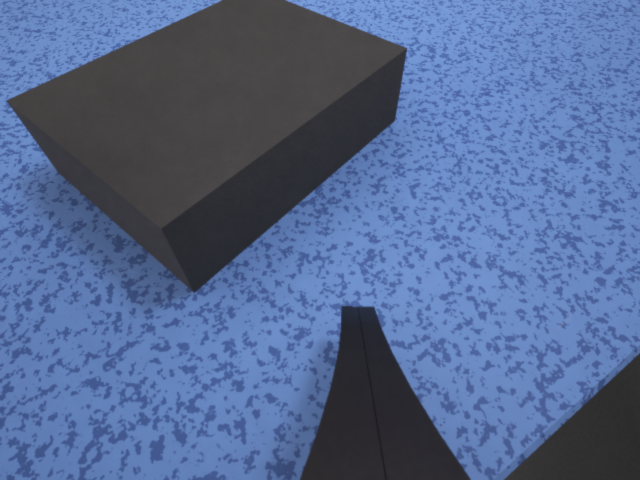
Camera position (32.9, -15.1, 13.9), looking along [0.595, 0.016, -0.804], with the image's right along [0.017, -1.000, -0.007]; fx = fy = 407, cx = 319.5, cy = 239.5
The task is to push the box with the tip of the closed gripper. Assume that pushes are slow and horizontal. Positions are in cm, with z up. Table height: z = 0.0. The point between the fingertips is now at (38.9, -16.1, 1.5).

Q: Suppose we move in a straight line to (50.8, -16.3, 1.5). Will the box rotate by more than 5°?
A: Yes

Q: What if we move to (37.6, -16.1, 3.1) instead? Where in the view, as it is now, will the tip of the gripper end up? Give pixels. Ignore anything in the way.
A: (362, 334)

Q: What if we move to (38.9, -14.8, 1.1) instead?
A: (316, 321)
